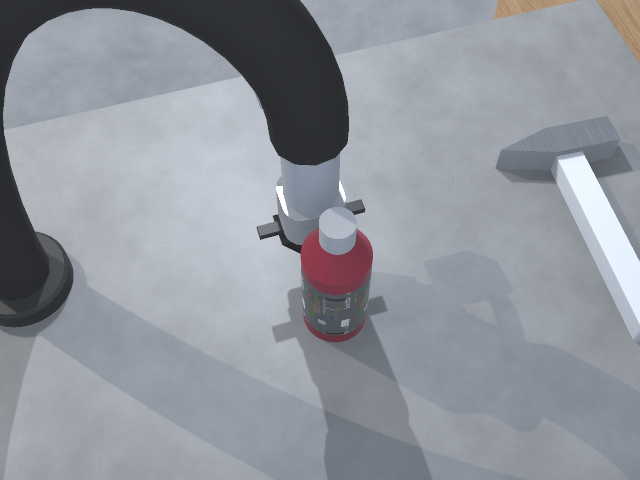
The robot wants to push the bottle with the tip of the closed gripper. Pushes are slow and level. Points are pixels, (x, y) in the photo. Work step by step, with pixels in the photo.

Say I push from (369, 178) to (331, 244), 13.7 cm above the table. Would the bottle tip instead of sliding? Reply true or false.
Center of mass: (335, 279)
The push is 13.7 cm up, and the edge of the base is 2.8 cm past the center of mass.
Tipping takes table friction over about 0.2, and most tables have more.
Answer: true
